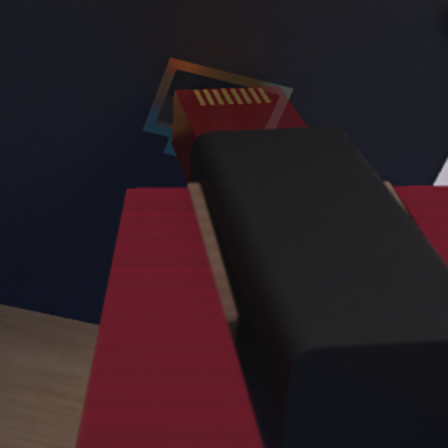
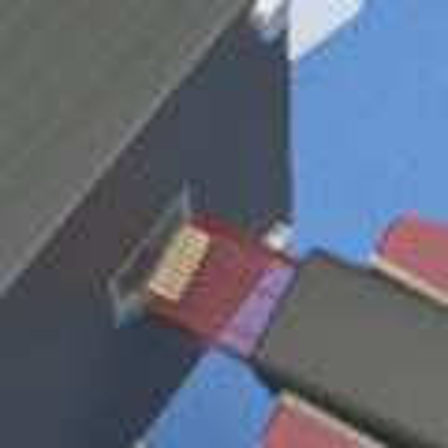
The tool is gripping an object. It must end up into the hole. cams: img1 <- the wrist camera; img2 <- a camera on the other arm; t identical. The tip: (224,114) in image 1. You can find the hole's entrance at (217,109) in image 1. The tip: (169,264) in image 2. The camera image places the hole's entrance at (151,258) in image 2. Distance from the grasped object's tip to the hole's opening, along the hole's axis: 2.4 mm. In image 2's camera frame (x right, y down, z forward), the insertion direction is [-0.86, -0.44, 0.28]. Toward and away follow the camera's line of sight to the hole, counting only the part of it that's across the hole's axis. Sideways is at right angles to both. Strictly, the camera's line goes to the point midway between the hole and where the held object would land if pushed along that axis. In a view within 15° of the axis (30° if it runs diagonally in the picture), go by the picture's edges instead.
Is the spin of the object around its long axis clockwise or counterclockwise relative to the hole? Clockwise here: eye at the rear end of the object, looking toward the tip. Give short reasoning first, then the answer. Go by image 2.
Across its tip, its midline runs from (143,310) to (195,218)
Matched to the hole, that would run from (140,304) to (198,225)
So it's rolled about 16° counterclockwise
=> counterclockwise
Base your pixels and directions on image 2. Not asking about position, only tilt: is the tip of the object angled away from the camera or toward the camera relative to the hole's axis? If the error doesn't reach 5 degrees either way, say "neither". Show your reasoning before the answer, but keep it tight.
If it were straight, the object would be seen about 70° from end-on
It's seen about 68° from end-on
Its rear end leans 70 - 68 = 2° toward the camera, so its tip points away from the camera
=> neither
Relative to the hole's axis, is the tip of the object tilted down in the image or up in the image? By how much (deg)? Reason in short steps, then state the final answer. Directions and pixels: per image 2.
Tip at (169,264)
30 mm back along its center line: (414,378)
If it were straight, that would be at (408,394)
The difference has a component of 16.5 px up in the image
At about 9.68 px/mm, that's 16.5 / 9.68 = 1.7 mm
Its rear end leans asin(1.7 / 30) = 3° that way, so its tip points down in the image
=> down, 3 degrees
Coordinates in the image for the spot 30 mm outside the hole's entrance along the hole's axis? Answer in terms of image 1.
(285,285)
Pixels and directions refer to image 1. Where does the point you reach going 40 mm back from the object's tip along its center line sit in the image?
(364,372)
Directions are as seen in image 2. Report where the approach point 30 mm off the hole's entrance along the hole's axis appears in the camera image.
(388,388)
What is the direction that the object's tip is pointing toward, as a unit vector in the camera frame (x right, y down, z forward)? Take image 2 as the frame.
[-0.87, -0.38, 0.30]
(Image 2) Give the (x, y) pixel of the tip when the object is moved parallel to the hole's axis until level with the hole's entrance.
(151,254)
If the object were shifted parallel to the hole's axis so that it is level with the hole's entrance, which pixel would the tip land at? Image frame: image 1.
(220,103)
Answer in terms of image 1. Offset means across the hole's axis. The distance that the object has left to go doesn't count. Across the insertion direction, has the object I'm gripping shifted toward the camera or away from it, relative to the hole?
It has shifted toward the camera.
